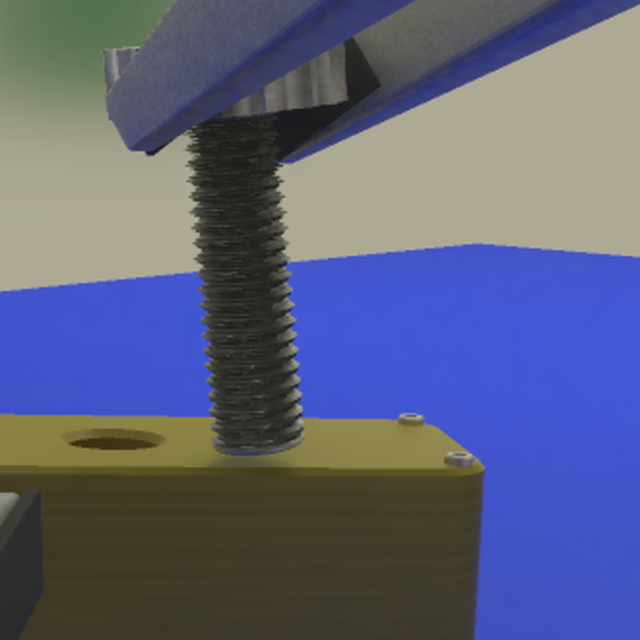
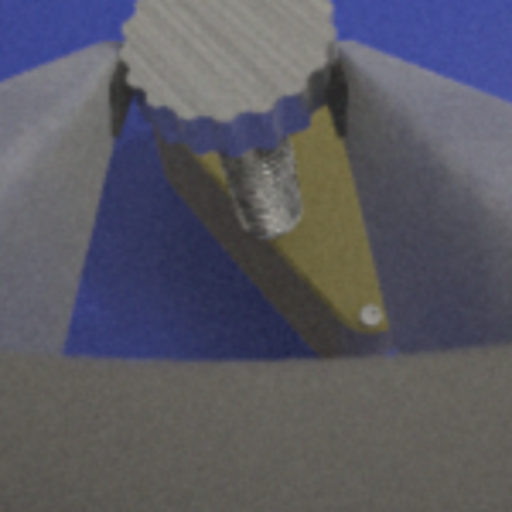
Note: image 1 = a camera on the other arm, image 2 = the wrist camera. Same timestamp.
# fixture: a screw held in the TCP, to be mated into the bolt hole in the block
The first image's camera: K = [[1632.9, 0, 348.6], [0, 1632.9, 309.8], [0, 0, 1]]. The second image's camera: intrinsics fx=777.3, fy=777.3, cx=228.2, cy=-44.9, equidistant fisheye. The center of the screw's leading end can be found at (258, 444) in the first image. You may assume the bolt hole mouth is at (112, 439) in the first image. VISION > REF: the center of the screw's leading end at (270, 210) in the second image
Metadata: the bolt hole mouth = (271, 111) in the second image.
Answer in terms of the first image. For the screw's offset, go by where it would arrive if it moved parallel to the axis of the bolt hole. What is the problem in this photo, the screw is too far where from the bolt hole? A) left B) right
B
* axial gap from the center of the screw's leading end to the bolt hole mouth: 3.3 mm
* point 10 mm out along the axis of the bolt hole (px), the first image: (114, 382)
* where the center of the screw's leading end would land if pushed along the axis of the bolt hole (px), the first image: (258, 463)
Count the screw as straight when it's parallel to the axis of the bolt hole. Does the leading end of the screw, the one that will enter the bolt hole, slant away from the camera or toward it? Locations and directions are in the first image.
away
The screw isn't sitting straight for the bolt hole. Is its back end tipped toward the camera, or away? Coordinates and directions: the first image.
Toward
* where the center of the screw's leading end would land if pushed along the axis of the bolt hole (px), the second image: (270, 216)
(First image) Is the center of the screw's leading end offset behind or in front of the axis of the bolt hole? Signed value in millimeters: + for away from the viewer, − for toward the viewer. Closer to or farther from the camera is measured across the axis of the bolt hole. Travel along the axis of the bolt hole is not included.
-16.9
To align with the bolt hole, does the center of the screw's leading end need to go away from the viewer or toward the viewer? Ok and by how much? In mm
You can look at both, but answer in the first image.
away, 16.9 mm
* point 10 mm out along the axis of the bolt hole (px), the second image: (271, 91)
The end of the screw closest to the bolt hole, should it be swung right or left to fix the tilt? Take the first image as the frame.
It should be swung left.
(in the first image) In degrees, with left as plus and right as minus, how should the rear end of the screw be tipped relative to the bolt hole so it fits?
-7.5°
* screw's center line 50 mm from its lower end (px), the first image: (232, 144)
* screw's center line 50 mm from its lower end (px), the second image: (239, 87)
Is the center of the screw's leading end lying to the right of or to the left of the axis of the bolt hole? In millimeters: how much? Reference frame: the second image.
left, 0.2 mm
